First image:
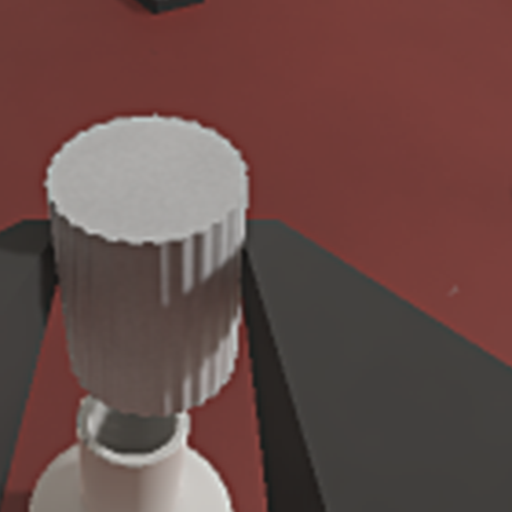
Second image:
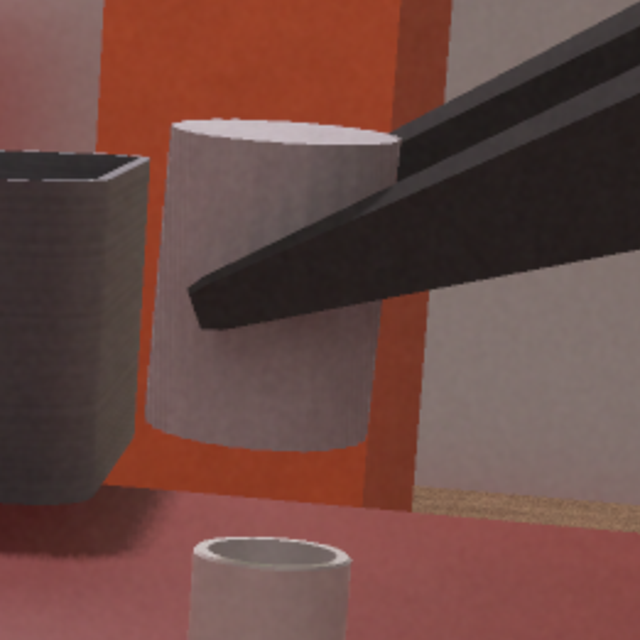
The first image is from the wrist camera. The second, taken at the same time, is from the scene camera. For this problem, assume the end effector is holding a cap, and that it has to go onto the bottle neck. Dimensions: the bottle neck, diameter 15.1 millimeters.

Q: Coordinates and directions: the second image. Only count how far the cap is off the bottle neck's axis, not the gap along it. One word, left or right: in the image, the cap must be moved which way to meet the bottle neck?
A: right
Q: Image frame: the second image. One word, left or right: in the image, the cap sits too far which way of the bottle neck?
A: left
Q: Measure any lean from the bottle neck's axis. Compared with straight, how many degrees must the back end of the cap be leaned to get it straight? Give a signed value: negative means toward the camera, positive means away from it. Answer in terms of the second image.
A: +3°
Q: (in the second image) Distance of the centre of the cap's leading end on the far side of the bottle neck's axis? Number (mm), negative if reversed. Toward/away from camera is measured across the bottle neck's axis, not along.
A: 2.1
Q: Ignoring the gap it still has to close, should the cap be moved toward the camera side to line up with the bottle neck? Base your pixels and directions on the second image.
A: Yes
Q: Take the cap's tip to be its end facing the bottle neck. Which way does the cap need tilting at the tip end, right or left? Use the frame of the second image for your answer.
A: Right
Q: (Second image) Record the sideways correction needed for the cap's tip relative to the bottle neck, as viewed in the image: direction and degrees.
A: Right, 2°
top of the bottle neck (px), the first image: (132, 418)
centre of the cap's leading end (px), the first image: (152, 349)
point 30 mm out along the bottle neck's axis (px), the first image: (137, 257)
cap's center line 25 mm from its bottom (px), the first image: (147, 201)
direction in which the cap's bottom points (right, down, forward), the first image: [0.00, 0.80, 0.60]
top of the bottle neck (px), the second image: (272, 551)
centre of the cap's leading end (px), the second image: (254, 426)
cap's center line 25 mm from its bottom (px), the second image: (280, 171)
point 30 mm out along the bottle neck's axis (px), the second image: (293, 244)
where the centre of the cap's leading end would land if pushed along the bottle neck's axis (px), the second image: (246, 545)
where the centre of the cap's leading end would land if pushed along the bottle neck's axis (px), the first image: (150, 406)
